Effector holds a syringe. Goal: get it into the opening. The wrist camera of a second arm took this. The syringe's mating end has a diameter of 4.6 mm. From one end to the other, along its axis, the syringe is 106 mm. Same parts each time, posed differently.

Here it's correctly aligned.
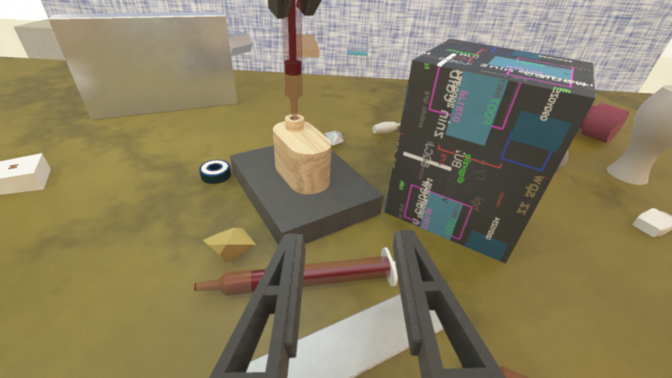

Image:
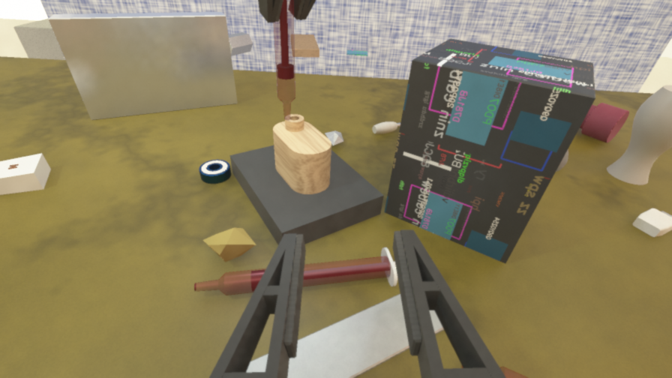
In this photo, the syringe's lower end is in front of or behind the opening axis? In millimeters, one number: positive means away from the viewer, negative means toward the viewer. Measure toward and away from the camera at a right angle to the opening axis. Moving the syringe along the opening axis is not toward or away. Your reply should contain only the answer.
-1.3

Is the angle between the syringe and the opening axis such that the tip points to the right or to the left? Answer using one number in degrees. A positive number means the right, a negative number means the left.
0

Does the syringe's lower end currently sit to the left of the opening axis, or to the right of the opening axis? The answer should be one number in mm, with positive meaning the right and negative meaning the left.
-4.0

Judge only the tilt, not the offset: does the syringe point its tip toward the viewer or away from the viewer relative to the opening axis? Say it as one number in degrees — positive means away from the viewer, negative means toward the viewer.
0
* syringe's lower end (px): x=287, y=118

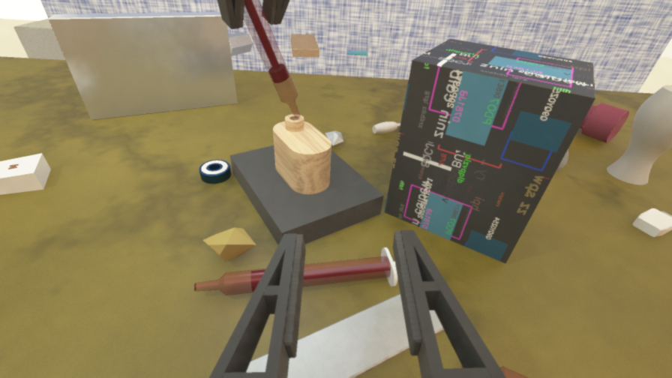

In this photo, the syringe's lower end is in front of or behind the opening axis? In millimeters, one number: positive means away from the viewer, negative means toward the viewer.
-2.8

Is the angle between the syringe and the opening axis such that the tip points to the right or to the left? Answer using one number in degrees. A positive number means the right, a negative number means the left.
20

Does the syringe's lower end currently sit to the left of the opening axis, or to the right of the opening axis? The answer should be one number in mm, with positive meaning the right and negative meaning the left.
1.9

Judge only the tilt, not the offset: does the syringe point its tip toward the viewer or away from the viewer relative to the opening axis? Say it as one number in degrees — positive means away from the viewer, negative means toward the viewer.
7
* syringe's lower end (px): x=297, y=116

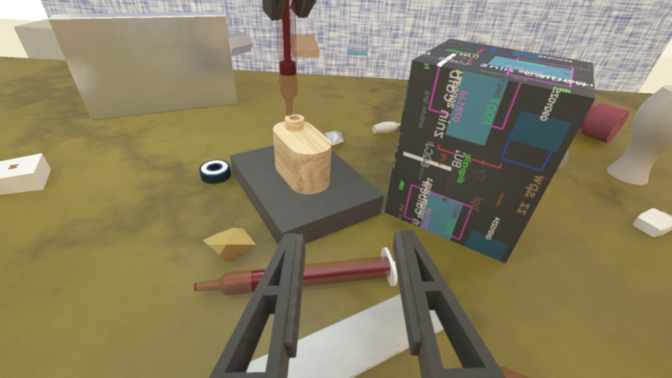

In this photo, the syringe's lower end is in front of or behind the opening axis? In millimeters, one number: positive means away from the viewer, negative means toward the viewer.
4.3

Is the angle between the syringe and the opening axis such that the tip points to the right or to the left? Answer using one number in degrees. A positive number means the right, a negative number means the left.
0

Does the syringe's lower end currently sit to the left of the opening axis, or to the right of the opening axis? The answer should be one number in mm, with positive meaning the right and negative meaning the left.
-2.9

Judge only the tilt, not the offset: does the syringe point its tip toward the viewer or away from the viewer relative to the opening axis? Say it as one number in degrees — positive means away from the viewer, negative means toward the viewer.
0
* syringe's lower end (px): x=289, y=114

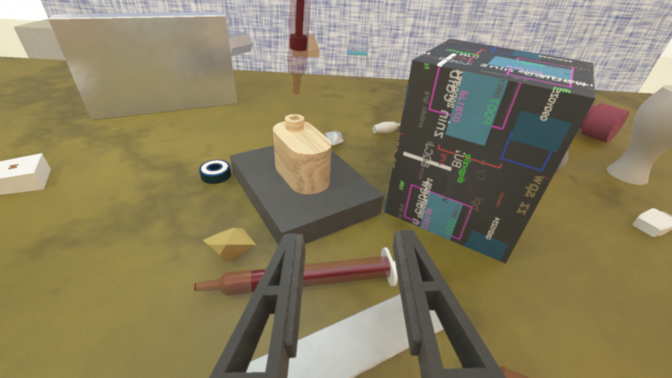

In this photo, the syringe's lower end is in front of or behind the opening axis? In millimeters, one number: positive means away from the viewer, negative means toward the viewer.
1.3

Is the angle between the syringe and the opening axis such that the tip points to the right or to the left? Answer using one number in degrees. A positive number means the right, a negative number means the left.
-4

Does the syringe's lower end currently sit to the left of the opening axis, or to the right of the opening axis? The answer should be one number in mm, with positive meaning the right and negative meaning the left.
1.4

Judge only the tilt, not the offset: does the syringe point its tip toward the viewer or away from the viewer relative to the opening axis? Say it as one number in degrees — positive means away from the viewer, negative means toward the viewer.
4
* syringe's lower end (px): x=296, y=93

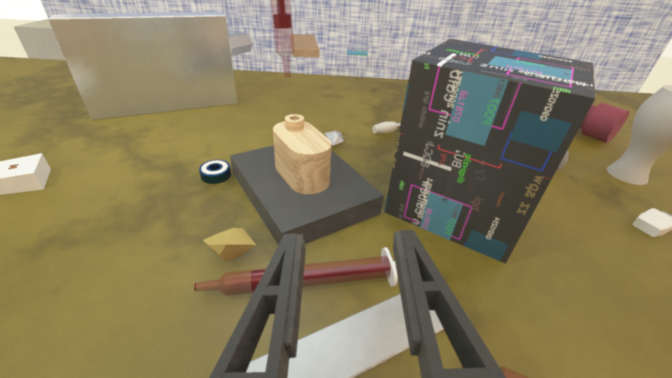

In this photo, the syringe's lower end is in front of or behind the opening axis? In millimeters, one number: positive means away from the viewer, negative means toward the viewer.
1.2

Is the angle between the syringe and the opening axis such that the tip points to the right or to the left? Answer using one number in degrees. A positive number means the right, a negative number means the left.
4

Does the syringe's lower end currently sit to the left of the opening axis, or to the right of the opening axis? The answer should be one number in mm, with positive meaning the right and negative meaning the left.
-3.0

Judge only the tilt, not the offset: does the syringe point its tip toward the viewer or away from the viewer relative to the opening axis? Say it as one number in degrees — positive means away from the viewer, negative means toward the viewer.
-16
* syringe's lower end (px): x=287, y=77

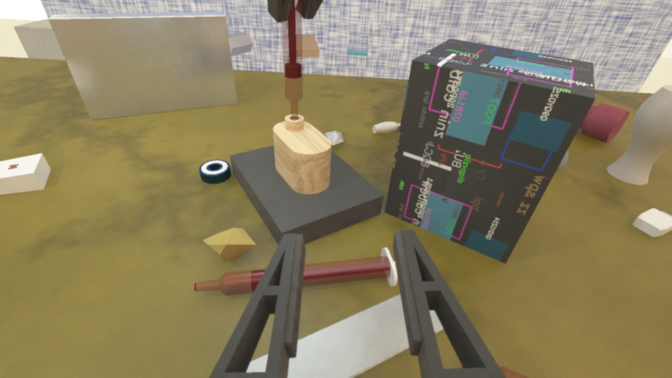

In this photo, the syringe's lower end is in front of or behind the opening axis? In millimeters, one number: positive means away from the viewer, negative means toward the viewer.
-0.3

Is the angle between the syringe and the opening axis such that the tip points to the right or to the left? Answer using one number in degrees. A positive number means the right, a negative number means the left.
0

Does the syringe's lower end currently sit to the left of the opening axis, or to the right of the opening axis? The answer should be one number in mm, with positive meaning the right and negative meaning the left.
0.2

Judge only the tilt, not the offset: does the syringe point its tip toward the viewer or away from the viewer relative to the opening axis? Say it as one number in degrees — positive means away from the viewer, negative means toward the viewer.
0
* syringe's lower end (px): x=294, y=117

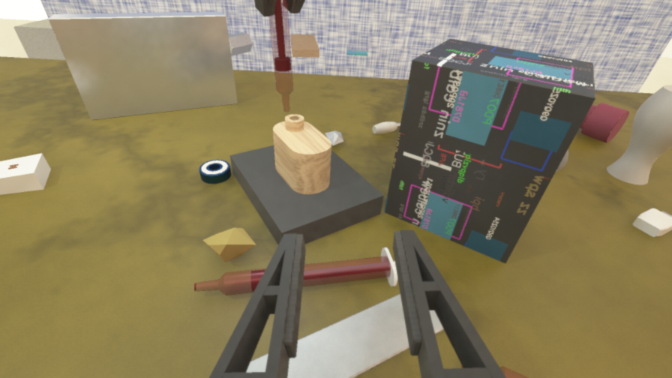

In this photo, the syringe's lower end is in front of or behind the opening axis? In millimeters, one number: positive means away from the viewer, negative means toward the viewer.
8.4

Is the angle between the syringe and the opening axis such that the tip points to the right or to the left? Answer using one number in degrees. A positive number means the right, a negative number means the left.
2

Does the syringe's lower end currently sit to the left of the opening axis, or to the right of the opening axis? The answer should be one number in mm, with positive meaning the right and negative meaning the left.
-4.4

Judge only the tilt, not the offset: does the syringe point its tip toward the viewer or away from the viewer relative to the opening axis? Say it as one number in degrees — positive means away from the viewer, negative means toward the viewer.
-2
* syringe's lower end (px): x=286, y=111
